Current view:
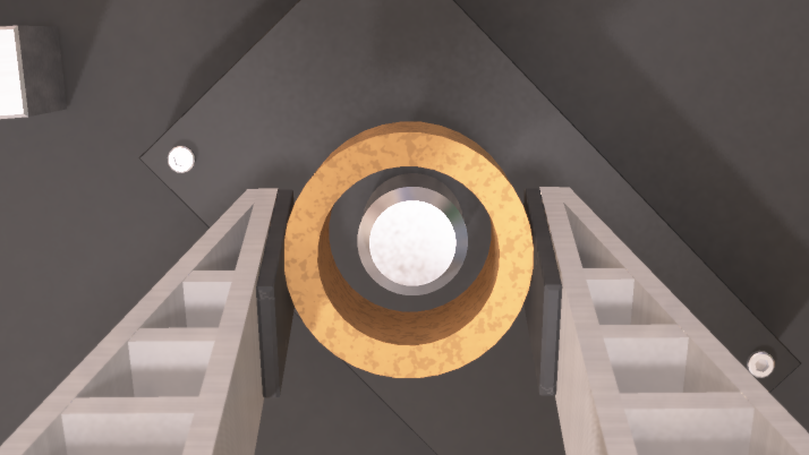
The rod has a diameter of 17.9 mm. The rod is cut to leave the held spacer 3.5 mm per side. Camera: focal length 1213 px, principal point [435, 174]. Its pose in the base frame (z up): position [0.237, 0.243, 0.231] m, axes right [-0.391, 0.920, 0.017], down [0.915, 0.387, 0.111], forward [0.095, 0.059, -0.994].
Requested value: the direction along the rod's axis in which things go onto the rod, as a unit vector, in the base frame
[0.00, 0.00, -1.00]
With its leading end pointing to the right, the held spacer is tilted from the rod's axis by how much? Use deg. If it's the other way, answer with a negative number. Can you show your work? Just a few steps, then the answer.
Leading end at [410, 232]
20 mm back along its center line: [408, 256]
If it were straight, that would be at [409, 255]
The difference has a component of 1.0 px to the left
At about 7.34 px/mm, that's 1.0 / 7.34 = 0.1 mm
Its tail end leans asin(0.1 / 20) = 0° that way
Answer: 0
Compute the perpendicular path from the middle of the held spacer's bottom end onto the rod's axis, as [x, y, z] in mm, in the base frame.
[2.7, 1.5, 0.0]
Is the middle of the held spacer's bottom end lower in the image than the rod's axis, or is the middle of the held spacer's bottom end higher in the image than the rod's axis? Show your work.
Leading end at [410, 232], rod at [412, 243]
Gap along the axis ≈ 8.2 mm
Pushed straight on, it lands at [410, 224]
Its miss has a component of 19.2 px toward the top of the picture
Scale that way ≈ 6.19 px/mm
Offset = 19.2 / 6.19 = 3.1 mm
Answer: higher
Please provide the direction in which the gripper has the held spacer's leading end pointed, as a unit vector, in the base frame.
[-0.01, 0.00, -1.00]
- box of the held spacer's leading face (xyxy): [299, 122, 520, 340]
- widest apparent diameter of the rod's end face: 86 px
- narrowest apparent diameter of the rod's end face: 85 px
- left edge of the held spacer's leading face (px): [298, 232]
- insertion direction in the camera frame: [-0.02, -0.11, 0.99]
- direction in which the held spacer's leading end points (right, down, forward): [-0.01, -0.12, 0.99]
